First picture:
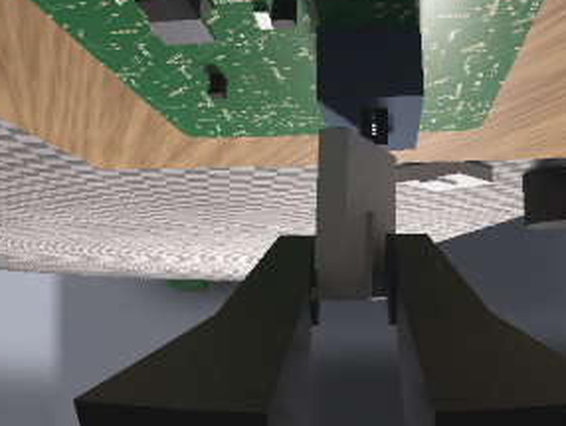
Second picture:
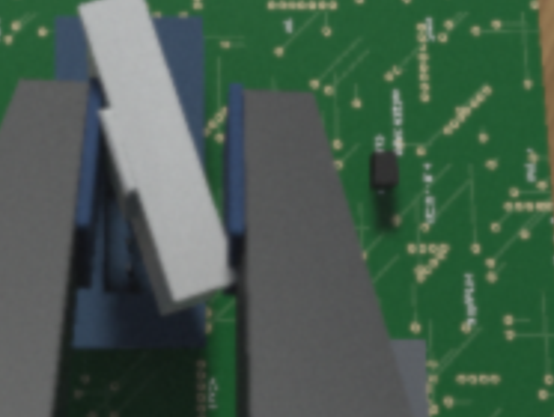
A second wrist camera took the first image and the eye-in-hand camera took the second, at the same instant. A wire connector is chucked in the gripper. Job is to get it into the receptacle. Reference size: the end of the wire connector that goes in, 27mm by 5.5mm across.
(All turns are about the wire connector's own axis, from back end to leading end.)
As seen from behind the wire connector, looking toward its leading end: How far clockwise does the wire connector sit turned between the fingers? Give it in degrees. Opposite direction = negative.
-21

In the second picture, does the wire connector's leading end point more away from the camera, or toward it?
away

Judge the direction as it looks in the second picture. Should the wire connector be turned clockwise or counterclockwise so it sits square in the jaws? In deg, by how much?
21° clockwise
